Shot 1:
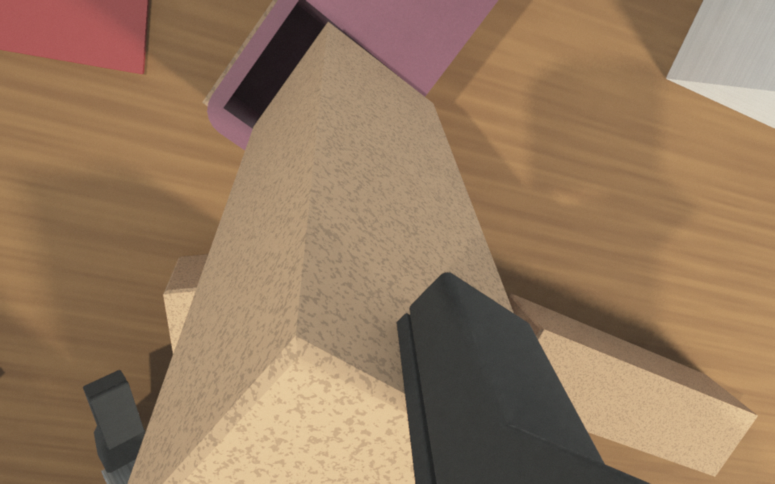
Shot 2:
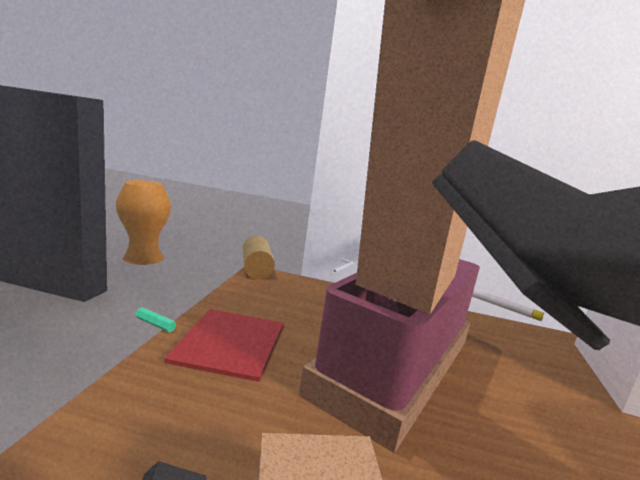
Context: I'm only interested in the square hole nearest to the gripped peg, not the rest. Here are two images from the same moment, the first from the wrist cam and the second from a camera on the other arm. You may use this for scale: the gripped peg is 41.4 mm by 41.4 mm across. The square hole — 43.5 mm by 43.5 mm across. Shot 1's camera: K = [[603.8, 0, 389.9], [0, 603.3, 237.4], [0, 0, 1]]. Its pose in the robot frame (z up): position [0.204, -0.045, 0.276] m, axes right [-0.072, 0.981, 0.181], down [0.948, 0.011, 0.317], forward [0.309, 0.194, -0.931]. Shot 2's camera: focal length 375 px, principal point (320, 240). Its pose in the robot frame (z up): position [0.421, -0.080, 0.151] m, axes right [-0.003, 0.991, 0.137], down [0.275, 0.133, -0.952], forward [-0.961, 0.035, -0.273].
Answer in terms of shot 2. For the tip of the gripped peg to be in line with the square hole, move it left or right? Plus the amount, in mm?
left, 9.1 mm
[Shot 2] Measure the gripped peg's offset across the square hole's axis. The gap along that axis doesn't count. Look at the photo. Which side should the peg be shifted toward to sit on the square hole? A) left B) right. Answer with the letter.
A
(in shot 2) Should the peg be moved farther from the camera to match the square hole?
Yes
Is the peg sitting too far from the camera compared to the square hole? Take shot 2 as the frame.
No
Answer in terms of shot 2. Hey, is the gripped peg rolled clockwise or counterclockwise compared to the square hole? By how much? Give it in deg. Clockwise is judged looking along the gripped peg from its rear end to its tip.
counterclockwise, 1°
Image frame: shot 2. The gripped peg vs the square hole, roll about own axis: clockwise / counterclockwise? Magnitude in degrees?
counterclockwise, 1°
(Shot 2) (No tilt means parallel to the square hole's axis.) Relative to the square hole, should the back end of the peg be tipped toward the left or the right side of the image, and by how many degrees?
Toward the right side, 2 degrees
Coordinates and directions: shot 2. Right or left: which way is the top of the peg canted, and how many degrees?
Left, 2 degrees
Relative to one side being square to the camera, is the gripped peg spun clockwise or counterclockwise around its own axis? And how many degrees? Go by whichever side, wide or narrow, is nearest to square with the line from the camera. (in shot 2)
clockwise, 17°
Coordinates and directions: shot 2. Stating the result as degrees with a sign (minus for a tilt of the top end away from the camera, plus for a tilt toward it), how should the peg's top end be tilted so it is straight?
-14°
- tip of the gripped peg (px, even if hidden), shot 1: (343, 114)
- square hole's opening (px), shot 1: (316, 95)
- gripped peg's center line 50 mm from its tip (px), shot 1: (343, 181)
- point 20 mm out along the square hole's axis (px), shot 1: (321, 101)
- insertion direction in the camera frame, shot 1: [-0.18, -0.32, 0.93]
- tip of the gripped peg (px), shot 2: (406, 281)
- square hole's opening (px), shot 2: (387, 291)
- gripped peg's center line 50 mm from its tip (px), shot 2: (421, 198)
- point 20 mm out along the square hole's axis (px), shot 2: (393, 258)
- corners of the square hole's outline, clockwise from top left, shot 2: (335, 288), (370, 271), (435, 293), (409, 317)
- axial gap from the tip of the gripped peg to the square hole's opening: 9.1 mm
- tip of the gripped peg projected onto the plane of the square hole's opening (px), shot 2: (403, 296)
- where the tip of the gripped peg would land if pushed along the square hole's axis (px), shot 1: (340, 110)
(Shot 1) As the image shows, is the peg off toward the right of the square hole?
Yes
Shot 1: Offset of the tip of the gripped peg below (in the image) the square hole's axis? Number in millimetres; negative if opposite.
5.3
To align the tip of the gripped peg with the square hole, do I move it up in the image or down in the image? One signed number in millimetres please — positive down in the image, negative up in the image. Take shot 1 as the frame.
-5.3
